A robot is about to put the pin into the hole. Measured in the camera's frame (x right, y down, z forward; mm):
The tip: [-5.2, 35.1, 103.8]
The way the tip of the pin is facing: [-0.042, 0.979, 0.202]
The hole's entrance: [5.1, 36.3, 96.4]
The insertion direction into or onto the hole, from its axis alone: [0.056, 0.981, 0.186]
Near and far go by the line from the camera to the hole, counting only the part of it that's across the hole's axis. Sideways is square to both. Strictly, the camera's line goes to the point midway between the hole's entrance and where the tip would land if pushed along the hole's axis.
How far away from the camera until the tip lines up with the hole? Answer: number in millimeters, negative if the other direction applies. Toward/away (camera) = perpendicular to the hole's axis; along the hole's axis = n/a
-7.9
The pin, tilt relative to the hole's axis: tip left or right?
left
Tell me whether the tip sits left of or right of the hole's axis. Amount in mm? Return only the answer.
left, 10.1 mm
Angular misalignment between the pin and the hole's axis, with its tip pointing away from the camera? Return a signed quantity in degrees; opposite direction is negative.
+1
